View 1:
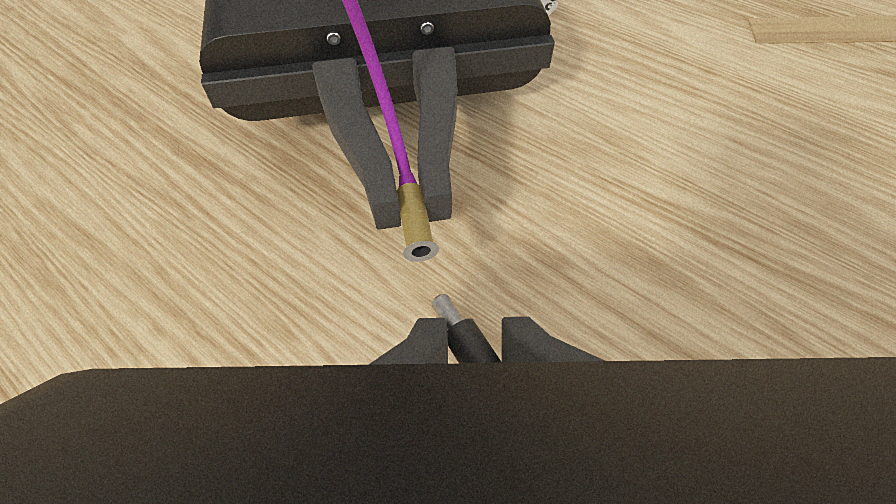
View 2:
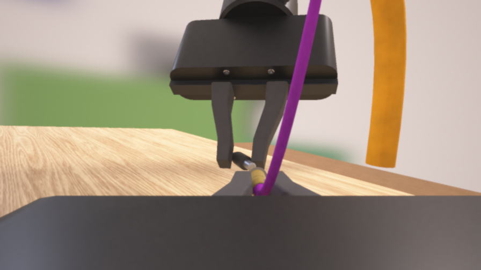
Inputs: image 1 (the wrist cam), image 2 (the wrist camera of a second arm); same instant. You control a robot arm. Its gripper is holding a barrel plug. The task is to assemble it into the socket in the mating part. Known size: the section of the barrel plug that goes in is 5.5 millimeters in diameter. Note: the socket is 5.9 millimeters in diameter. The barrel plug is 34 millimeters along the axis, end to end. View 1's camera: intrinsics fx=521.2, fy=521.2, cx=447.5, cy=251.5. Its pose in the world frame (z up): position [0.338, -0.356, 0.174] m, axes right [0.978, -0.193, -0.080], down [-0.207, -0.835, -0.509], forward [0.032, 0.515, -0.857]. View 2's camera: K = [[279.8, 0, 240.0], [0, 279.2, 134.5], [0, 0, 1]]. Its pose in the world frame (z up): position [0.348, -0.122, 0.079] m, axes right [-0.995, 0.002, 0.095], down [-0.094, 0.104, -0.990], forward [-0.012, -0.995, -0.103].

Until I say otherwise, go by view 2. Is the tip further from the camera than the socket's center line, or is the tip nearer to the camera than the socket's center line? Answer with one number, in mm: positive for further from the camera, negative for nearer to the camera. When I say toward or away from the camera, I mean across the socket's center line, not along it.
-1.5
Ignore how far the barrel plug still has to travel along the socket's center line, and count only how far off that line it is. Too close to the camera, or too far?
Too close.
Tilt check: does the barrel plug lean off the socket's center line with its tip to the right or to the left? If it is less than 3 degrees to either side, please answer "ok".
Right
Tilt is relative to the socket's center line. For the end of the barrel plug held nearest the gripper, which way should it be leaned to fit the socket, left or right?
right
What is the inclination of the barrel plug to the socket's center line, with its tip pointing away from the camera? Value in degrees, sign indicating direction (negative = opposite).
5
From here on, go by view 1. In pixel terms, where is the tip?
(438, 298)
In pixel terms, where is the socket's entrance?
(421, 251)
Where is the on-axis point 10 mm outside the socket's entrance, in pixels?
(426, 280)
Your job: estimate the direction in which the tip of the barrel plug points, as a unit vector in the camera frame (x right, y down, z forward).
[-0.50, -0.72, 0.48]
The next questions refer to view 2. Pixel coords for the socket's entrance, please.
(257, 176)
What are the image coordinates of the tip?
(252, 167)
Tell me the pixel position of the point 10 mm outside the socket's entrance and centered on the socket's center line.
(256, 172)
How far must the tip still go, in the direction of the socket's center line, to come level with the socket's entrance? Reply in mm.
17.1 mm
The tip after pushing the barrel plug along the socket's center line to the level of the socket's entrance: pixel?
(253, 174)
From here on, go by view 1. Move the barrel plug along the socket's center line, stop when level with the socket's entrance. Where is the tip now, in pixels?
(428, 248)
